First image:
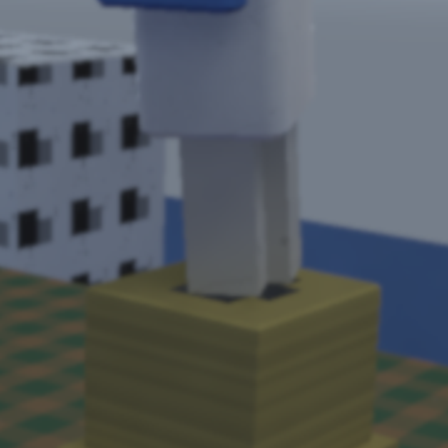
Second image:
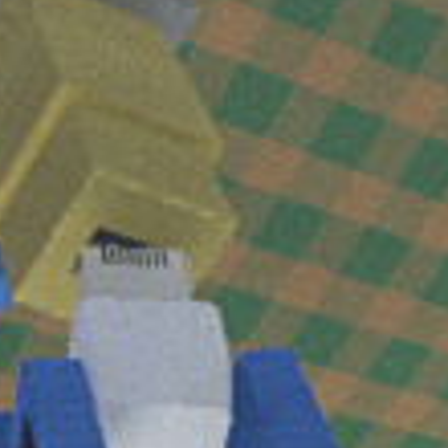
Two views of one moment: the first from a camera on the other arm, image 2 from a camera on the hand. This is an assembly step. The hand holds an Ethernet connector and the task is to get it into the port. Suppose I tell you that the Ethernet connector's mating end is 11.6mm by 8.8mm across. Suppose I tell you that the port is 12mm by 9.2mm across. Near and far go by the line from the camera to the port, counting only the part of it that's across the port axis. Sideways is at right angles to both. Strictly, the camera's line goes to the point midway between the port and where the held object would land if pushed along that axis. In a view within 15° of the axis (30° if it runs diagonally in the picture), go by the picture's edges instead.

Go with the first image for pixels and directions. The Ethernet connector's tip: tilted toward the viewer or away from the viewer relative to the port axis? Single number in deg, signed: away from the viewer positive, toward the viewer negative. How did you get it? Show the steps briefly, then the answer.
If it were straight, the Ethernet connector would be seen about 76° from end-on
It's seen about 69° from end-on
Its rear end leans 76 - 69 = 7° toward the viewer, so its tip points away from the viewer
=> 7

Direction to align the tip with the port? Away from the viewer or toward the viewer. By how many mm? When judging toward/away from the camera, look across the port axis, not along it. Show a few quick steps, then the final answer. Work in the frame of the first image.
The first image: tip at (238, 273), port at (236, 284)
The second image: tip at (129, 270), port at (126, 264)
Let g be the gap along the axis, d the offset away from the first image's camera, and s the offset to the right in the first image
s ≈ 0.2 mm
In the first image it looks 1.0 mm out along the axis: 0.97 g + 0.25 d = 1.0
In the second image it looks 0.0 mm across the axis (right is positive): 0.98 d - 0.19 s = 0.0
Solving: g = 1.0 mm, d = 0.0 mm
=> 0.0 mm

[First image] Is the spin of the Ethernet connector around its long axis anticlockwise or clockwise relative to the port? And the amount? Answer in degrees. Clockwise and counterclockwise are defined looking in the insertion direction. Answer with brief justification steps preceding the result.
Across its tip, its midline runs from (193, 271) to (284, 275)
Matched to the port, that would run from (201, 265) to (277, 282)
So it's rolled about 23° anticlockwise
=> anticlockwise, 23 deg

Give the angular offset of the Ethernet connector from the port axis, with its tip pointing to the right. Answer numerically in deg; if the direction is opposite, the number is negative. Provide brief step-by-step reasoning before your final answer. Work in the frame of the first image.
Tip at (238, 273)
20 mm back along its center line: (228, 62)
If it were straight, that would be at (246, 57)
The difference has a component of 18.1 px to the left
At about 11.23 px/mm, that's 18.1 / 11.23 = 1.6 mm
Its rear end leans asin(1.6 / 20) = 5° that way, so its tip points to the right
=> 5
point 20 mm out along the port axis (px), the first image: (244, 69)
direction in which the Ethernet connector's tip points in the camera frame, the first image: [0.04, 0.93, 0.38]
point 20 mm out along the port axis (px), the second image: (165, 375)
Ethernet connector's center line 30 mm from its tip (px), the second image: (153, 436)
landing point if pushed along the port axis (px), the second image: (127, 265)
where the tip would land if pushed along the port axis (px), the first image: (238, 284)
